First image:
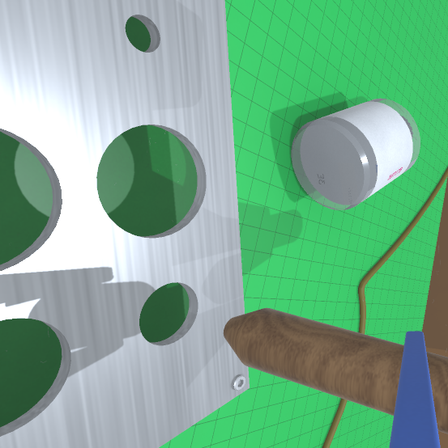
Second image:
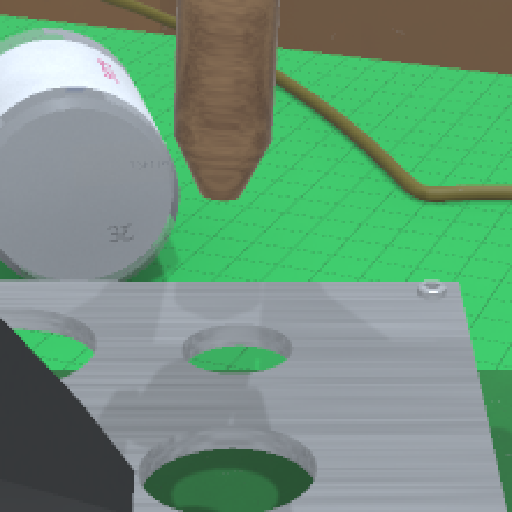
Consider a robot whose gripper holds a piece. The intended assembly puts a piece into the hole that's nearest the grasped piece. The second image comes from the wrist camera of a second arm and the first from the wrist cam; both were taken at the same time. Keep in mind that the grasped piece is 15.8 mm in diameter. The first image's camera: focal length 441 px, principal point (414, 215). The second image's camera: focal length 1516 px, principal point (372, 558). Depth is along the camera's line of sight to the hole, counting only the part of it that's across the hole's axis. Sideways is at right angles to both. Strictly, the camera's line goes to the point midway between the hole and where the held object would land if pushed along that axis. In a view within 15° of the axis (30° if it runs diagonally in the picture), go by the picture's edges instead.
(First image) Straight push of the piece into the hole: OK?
Not yet. Tilt the piece's rear end 6° to the near side, pivoting on its tip. Shift the piece 2 mm to the far side. Then slide it straight in.
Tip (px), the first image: (232, 328)
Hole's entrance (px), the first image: (170, 313)
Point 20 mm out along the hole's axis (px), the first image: (216, 326)
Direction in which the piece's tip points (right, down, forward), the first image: [-0.93, -0.15, 0.34]
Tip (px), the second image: (220, 195)
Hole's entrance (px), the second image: (237, 348)
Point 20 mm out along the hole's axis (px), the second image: (233, 239)
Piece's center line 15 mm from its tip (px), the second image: (224, 101)
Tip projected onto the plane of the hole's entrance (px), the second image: (226, 352)
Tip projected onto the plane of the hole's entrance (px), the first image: (165, 309)

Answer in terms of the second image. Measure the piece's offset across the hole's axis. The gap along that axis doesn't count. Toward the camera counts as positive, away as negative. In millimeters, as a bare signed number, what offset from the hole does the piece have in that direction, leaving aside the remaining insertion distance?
1

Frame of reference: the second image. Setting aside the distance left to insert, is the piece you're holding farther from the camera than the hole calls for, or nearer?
Nearer
